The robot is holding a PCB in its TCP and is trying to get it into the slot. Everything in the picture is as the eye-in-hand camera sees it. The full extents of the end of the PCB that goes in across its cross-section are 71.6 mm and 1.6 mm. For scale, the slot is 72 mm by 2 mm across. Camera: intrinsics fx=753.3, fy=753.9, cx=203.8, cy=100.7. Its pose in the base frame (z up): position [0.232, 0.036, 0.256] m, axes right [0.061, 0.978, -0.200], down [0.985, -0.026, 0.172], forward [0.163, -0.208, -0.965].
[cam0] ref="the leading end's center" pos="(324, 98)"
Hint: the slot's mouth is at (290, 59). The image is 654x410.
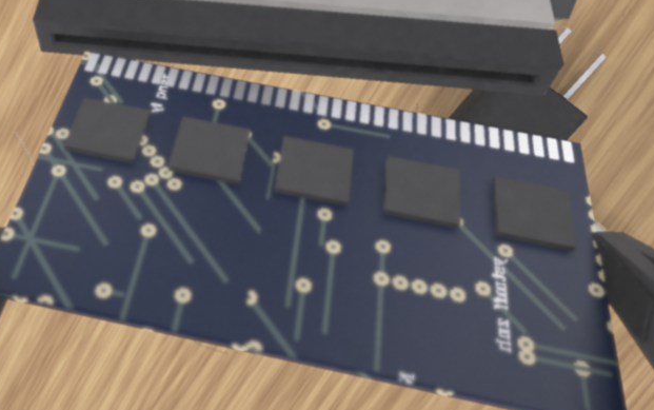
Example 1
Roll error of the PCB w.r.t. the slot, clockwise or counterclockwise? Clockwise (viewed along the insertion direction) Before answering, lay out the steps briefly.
Across its leading end, its midline runs from (95, 55) to (567, 143)
Matched to the slot, that would run from (96, 60) to (570, 139)
So it's rolled about 2° clockwise
Final answer: Clockwise
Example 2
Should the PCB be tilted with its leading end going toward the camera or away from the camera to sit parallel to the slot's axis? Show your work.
Leading end at (324, 98)
30 mm back along its center line: (300, 280)
If it were straight, that would be at (322, 297)
The difference has a component of 12.6 px toward the camera
At about 3.23 px/mm, that's 12.6 / 3.23 = 3.9 mm
Its back end leans asin(3.9 / 30) = 7° that way, so its leading end points away from the camera
Final answer: Toward
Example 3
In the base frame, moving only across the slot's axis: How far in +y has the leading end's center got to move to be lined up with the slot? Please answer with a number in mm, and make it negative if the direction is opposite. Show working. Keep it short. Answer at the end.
Move right ≈ -5.1 mm, along [0.07, 1.00, -0.06]
Move away from the camera ≈ -0.9 mm, along [0.71, -0.09, -0.69]
y: -5.1 × 1.0 + -0.9 × -0.09 = -5.0 mm
Final answer: -5.0
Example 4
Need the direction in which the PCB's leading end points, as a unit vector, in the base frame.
[-0.59, 0.08, -0.80]
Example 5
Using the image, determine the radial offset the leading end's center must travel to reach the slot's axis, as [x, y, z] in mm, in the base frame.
[-1.0, -5.0, 1.0]
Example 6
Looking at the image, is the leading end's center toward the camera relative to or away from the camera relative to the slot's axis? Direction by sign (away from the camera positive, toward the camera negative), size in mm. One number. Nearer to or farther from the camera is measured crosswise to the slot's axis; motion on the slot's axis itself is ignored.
0.9
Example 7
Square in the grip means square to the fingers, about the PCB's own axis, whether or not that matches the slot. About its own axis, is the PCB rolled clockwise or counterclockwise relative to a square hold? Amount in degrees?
Clockwise, 4 degrees
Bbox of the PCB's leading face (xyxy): [95, 51, 569, 147]
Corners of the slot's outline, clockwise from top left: (59, 35), (530, 76), (525, 84), (61, 44)
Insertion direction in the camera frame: [0.10, -0.81, 0.58]
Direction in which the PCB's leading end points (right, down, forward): [0.20, -0.72, 0.66]
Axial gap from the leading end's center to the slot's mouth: 6.3 mm
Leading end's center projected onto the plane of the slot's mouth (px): (324, 64)
